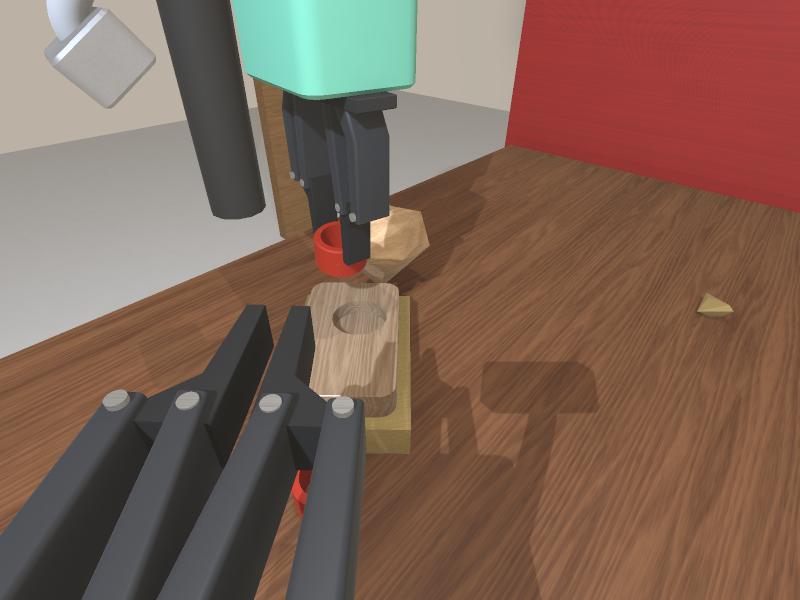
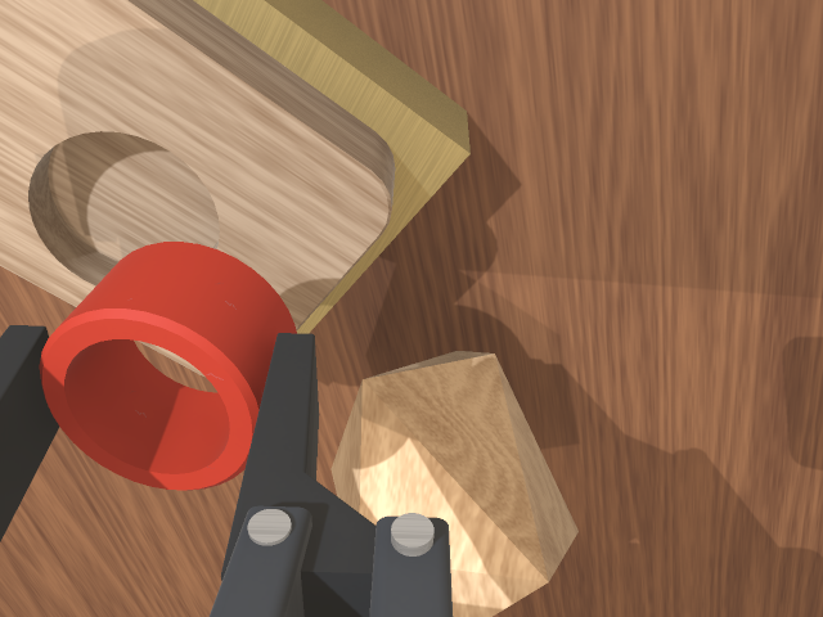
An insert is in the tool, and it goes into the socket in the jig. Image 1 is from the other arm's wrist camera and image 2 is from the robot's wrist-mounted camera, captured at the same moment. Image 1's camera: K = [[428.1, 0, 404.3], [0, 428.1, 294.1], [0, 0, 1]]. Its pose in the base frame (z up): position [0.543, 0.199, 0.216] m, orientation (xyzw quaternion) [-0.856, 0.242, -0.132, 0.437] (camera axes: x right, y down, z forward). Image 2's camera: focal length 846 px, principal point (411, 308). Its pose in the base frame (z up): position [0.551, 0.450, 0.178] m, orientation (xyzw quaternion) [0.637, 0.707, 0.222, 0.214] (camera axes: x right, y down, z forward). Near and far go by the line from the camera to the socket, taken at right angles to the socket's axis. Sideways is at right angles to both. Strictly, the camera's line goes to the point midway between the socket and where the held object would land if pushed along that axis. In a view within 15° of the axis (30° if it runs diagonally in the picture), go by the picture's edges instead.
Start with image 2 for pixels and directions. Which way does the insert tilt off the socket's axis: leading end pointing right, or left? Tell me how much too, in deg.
right, 9°
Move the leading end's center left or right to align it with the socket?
left
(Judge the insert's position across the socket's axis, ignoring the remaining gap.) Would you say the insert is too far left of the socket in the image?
No
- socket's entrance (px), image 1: (359, 316)
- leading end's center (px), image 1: (341, 259)
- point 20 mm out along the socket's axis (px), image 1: (358, 292)
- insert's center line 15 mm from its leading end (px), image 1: (340, 241)
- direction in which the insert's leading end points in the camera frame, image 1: [-0.07, 0.71, 0.70]
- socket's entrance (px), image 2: (124, 219)
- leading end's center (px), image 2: (199, 332)
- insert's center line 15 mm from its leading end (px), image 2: (159, 390)
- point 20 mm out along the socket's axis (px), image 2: (90, 277)
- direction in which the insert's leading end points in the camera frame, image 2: [0.18, -0.54, 0.82]
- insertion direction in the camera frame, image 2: [0.02, -0.59, 0.81]
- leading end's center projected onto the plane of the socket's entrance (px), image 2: (237, 227)
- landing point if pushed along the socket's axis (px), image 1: (344, 300)
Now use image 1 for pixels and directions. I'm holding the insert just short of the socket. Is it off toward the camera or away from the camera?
It's off away from the camera.
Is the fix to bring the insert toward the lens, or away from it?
Toward the lens, 19.3 mm.
